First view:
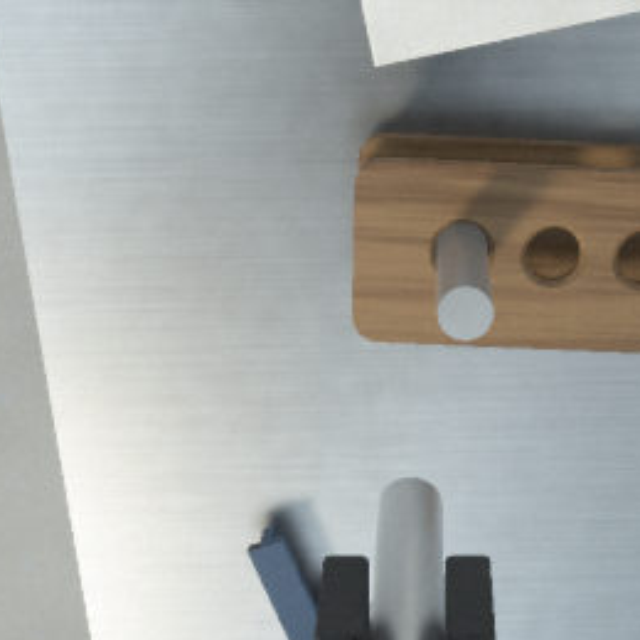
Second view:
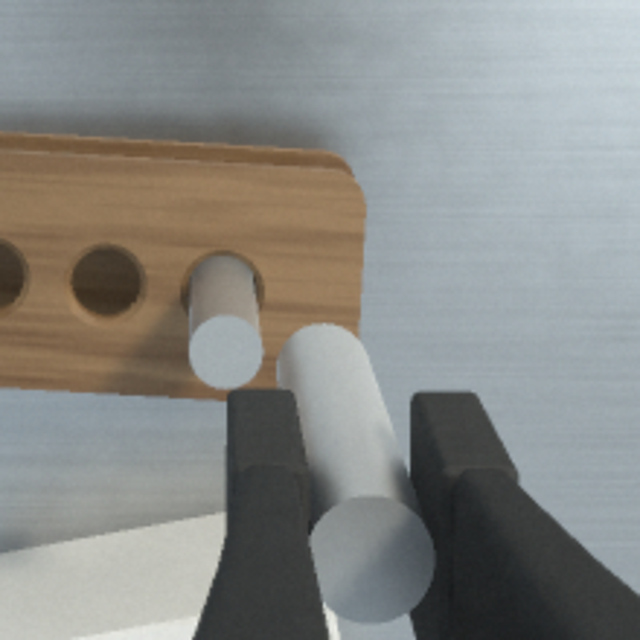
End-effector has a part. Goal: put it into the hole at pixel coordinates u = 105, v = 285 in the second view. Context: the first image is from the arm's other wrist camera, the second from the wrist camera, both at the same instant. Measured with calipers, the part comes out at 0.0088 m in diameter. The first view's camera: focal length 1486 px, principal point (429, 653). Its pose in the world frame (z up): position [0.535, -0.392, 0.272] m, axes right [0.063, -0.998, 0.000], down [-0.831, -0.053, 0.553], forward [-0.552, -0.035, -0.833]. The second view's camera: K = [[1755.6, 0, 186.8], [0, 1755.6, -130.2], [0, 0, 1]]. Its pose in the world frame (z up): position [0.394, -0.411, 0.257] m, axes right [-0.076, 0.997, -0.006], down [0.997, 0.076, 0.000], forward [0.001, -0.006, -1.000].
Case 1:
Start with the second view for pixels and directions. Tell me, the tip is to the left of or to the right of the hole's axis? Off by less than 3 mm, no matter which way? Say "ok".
Right

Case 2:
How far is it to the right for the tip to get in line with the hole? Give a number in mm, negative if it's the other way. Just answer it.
-24.3

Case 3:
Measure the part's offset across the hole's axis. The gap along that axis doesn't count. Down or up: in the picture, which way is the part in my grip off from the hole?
up

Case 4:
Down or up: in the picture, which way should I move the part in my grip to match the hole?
down

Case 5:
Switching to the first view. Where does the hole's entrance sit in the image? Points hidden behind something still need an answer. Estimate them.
(553, 255)

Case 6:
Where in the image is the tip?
(410, 506)

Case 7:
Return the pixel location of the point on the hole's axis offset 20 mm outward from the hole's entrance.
(562, 296)

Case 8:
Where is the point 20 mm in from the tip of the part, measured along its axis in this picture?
(408, 581)

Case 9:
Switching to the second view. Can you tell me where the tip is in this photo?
(322, 370)

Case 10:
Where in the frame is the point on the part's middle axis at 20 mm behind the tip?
(340, 439)

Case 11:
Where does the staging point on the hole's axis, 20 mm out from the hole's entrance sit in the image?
(96, 323)

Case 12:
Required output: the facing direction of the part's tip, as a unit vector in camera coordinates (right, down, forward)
[0.01, 0.00, 1.00]

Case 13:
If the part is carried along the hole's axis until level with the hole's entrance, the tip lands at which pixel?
(284, 215)

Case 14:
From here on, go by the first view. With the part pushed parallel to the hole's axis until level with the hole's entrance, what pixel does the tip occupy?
(414, 310)

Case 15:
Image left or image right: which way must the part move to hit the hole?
Image right

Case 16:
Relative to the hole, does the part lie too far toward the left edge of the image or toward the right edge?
It lies too far toward the left edge.
